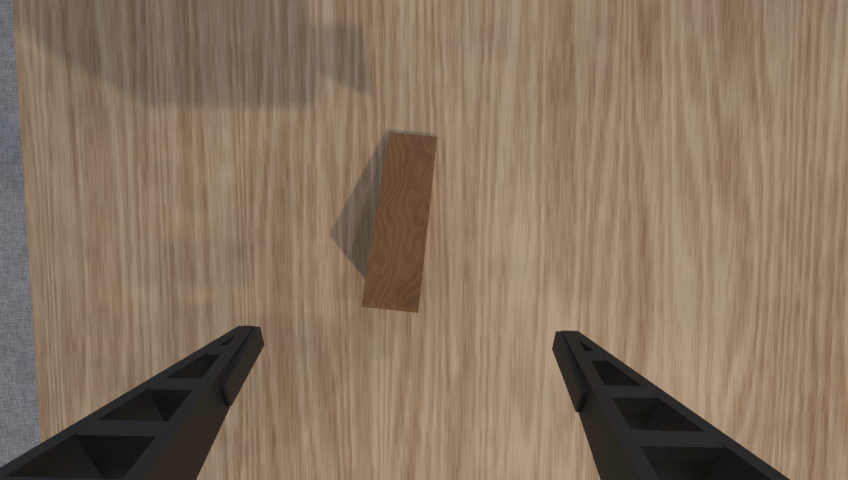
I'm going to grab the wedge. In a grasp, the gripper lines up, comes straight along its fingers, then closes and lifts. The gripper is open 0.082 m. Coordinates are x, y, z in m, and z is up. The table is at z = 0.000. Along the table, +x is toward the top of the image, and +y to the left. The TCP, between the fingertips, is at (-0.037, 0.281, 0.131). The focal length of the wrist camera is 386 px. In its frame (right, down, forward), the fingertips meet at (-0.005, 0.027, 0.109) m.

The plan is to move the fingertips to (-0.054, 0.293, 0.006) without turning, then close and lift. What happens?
A finger catches its edge, and pushes it aside.
